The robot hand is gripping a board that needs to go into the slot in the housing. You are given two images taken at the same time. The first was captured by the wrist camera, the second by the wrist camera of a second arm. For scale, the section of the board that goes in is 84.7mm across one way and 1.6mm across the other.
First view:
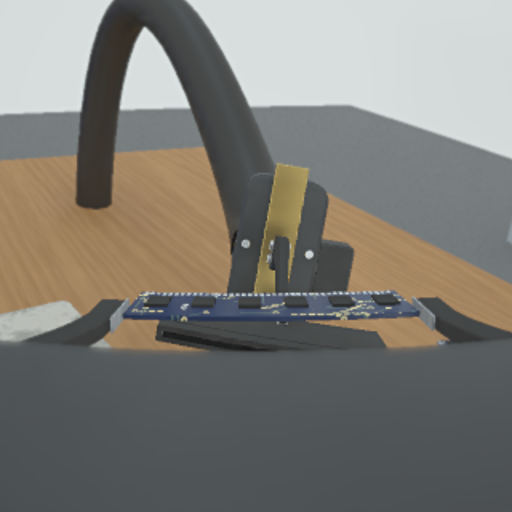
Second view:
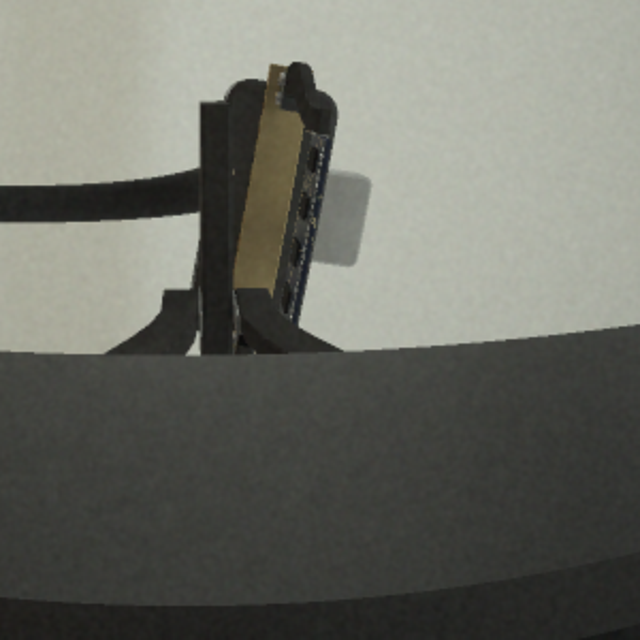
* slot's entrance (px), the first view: (278, 354)
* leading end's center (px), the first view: (269, 295)
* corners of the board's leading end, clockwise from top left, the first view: (148, 292), (388, 290), (388, 295), (148, 296)
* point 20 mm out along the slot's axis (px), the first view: (280, 374)
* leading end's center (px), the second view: (300, 291)
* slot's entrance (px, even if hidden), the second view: (212, 275)
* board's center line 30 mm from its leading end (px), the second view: (290, 267)
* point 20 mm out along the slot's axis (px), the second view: (210, 259)
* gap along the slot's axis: 13.5 mm
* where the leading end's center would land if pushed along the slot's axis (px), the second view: (307, 304)
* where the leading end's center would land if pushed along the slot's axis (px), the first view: (268, 286)
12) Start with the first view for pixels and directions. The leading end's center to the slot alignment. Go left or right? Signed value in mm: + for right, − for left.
0.8
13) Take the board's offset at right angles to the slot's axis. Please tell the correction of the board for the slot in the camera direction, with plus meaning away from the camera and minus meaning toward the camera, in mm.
+25.8 mm
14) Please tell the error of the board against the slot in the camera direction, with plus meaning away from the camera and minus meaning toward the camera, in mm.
-25.8 mm
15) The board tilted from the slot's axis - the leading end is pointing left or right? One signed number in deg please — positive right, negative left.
-0.5
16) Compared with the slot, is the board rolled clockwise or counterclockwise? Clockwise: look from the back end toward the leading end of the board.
counterclockwise
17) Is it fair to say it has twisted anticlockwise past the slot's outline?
Yes
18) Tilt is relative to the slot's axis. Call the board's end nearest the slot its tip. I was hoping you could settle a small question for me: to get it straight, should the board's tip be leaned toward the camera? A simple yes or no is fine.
Yes
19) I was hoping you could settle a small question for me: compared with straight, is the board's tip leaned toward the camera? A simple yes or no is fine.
No
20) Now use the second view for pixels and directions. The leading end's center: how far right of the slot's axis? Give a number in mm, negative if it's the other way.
20.7
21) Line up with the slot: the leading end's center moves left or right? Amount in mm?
left, 20.7 mm
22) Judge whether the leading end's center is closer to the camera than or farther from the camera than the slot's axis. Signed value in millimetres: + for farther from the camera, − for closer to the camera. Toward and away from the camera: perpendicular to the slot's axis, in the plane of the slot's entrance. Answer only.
15.5
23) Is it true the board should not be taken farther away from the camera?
Yes
